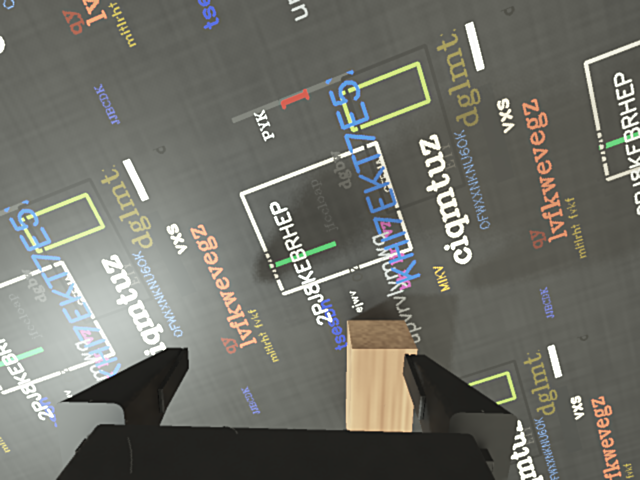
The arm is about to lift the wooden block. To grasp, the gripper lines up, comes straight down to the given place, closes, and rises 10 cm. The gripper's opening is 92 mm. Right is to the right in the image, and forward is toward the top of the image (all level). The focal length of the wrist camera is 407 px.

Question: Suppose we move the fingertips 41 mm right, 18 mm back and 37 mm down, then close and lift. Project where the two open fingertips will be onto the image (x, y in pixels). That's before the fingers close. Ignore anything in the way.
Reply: (291, 349) and (465, 354)

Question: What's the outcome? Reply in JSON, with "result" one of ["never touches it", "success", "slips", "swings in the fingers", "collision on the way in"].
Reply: {"result": "success"}

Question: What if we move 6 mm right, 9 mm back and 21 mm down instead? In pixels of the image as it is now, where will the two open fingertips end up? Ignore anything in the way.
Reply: (216, 350) and (405, 355)

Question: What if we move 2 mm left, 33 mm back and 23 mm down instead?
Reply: (204, 390) and (386, 395)
